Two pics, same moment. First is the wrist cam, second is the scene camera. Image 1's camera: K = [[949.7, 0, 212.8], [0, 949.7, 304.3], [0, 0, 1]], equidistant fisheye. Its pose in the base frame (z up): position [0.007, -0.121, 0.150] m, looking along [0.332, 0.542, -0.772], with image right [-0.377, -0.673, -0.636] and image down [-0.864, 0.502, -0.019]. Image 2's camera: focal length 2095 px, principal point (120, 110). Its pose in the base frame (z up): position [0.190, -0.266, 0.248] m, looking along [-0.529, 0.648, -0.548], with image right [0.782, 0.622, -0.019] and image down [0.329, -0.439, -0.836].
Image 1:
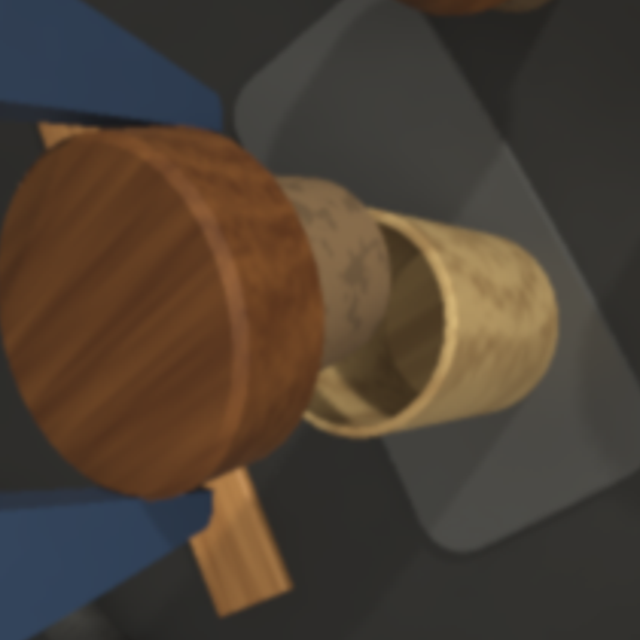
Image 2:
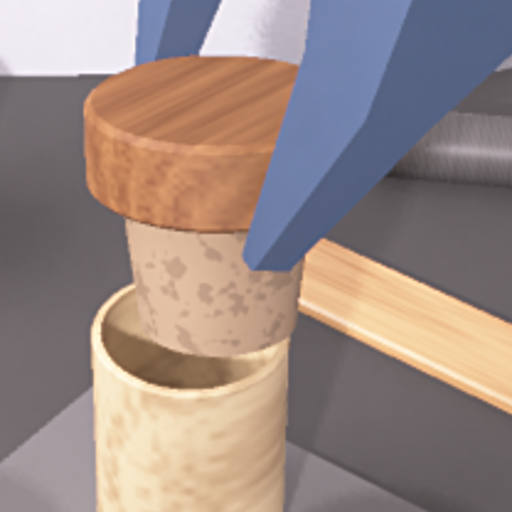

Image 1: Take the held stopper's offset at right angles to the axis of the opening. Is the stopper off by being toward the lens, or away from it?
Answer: Away from the lens, 2 mm.

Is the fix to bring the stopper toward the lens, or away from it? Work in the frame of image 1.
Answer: Toward the lens, 2 mm.

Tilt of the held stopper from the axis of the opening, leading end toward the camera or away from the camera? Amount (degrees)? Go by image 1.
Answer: Toward, 3.7°

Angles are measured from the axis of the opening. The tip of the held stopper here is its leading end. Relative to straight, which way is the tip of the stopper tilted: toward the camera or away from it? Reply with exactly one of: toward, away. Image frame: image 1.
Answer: toward

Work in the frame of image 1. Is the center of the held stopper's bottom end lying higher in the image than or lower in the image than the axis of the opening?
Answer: Higher

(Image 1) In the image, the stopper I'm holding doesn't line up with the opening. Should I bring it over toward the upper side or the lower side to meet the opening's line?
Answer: lower

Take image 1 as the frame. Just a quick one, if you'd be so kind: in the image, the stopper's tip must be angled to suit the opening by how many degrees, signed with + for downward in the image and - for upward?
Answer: +11.2°

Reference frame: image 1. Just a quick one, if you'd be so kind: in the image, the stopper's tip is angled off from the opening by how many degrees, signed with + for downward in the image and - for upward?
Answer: -11.2°
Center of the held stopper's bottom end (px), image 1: (313, 270)
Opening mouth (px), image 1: (351, 322)
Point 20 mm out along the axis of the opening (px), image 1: (260, 322)
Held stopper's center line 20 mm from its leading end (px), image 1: (205, 296)
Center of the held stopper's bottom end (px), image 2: (218, 319)
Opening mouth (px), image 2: (190, 330)
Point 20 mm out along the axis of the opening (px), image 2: (190, 226)
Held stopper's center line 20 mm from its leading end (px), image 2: (217, 197)
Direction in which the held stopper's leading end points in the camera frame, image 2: [0.02, 0.93, 0.37]
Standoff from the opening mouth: 7 mm
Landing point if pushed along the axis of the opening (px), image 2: (217, 353)
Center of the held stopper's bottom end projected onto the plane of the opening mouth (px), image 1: (340, 272)
